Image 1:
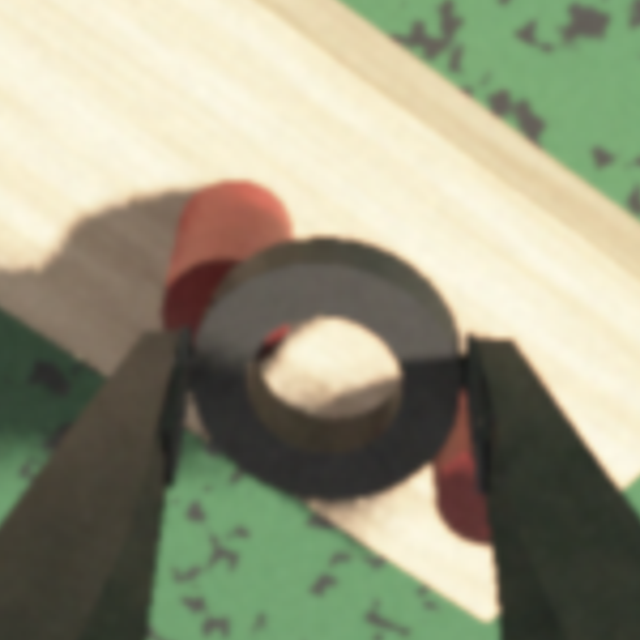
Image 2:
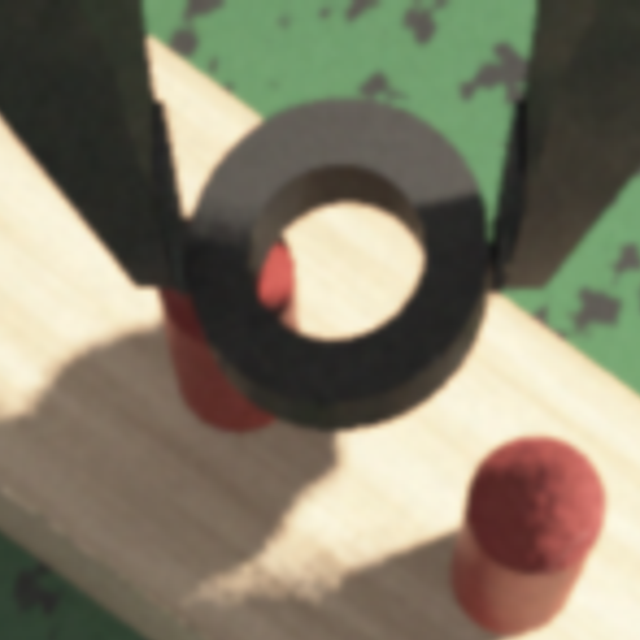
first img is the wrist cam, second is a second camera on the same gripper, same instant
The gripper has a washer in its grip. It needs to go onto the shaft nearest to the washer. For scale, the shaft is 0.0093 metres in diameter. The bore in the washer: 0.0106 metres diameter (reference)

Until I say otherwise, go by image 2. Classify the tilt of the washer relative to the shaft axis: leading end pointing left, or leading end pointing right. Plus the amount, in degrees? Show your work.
Leading end at [343, 288]
10 mm back along its center line: [326, 207]
If it were straight, that would be at [344, 206]
The difference has a component of 17.4 px left
At about 17.34 px/mm, that's 17.4 / 17.34 = 1.0 mm
Its rear end leans asin(1.0 / 10) = 6° that way, so its leading end points right
Answer: 6 deg right
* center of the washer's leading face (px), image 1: [331, 352]
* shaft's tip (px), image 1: [224, 316]
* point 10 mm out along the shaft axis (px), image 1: [215, 385]
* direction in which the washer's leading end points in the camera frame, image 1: [0.15, -0.43, 0.89]
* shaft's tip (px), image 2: [225, 275]
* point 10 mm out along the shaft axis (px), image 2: [213, 193]
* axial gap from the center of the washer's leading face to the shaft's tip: 1.9 mm
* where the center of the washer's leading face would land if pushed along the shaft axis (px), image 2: [343, 302]
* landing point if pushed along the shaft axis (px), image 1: [331, 339]
